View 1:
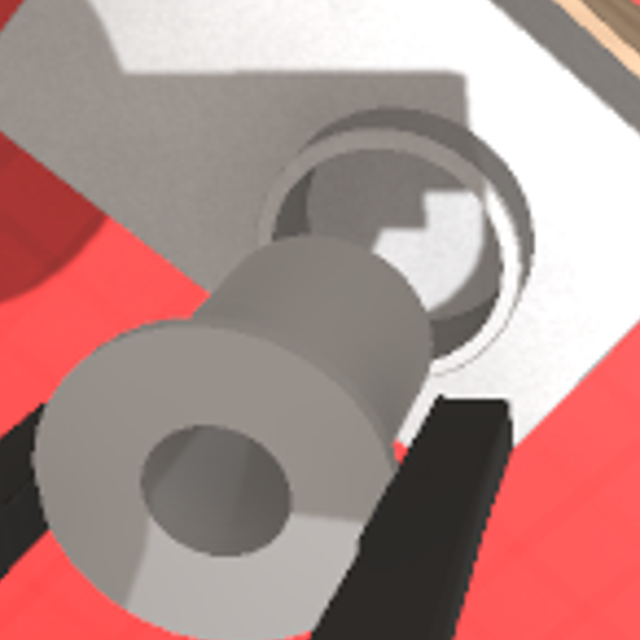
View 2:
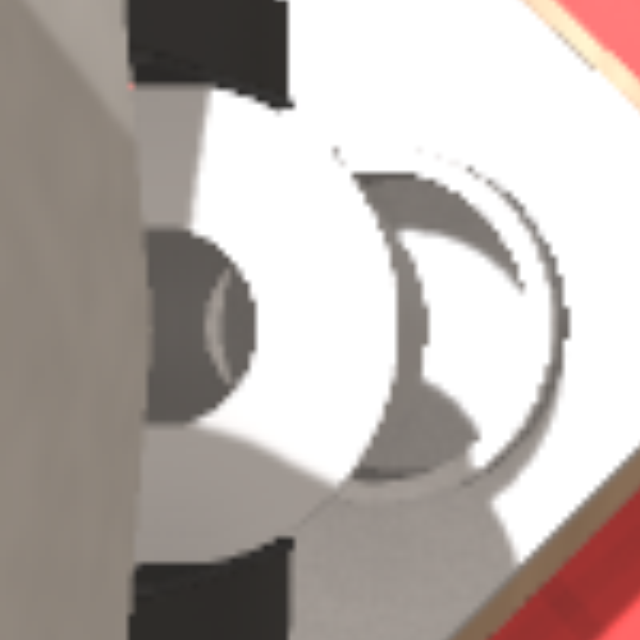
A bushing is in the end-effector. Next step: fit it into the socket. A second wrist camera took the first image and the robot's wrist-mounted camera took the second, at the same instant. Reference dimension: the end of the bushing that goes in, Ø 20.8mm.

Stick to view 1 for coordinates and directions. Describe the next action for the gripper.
It's lined up and straight, so push it straight in.
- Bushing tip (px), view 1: (324, 337)
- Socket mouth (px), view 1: (388, 260)
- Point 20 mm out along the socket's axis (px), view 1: (342, 326)
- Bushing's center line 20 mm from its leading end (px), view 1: (262, 426)
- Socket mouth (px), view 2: (372, 325)
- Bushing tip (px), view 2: (284, 326)
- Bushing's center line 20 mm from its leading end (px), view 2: (213, 326)
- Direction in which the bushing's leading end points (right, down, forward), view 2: [0.25, -0.08, 0.96]
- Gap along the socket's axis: 26.2 mm
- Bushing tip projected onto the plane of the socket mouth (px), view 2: (356, 326)
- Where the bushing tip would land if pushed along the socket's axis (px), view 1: (386, 248)
